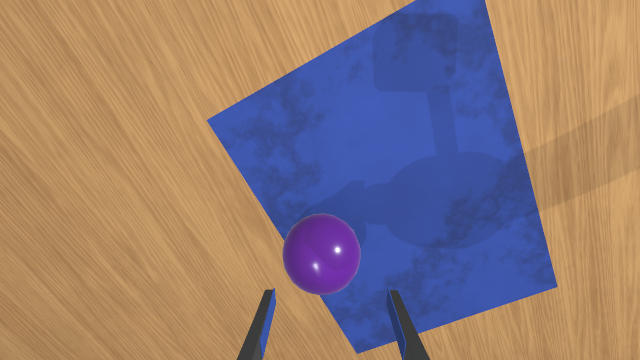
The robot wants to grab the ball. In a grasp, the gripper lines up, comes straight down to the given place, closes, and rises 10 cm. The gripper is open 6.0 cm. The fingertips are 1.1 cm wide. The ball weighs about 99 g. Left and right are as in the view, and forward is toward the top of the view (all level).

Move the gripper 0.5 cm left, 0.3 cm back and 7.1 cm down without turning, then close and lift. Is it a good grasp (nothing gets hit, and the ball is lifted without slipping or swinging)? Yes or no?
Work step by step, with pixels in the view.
Open fingertips: (285, 231) and (359, 231)
Their height above the table: 4.2 cm
Way in: clear.
The fingers overlap it by 1.9 cm from their tips.
They meet a corner or a slope.
That's too steep for friction to hold.
Answer: No
